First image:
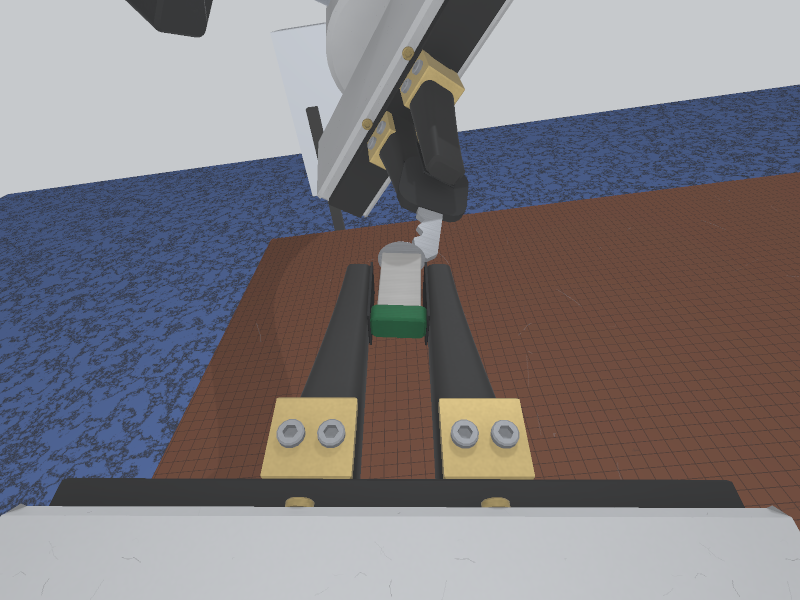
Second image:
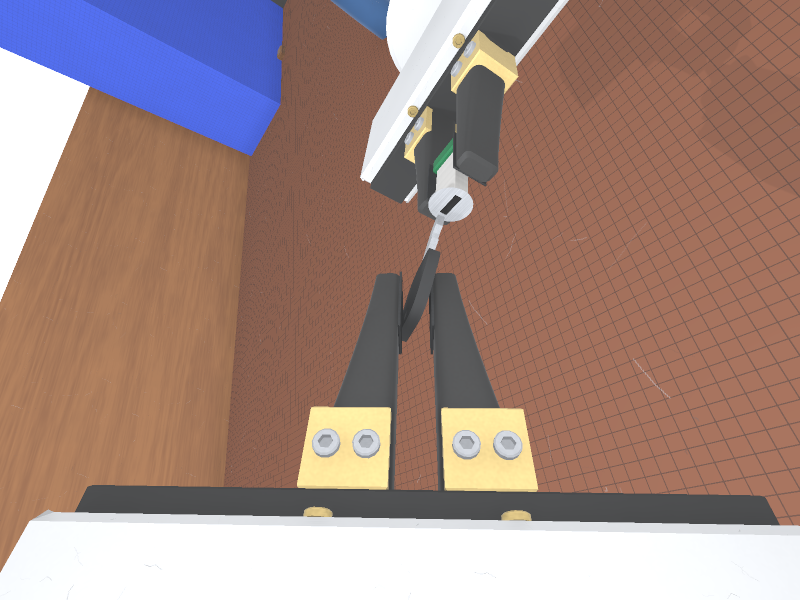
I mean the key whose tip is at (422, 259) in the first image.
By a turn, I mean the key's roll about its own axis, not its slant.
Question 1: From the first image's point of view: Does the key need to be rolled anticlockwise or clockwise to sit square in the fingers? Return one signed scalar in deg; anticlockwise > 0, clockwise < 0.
-16
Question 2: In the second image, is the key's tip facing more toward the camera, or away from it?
away
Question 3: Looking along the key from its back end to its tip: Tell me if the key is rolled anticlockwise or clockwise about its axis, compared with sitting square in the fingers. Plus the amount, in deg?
clockwise, 16 degrees
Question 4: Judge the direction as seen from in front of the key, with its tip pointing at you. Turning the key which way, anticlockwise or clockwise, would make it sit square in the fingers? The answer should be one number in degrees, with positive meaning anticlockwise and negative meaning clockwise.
-16
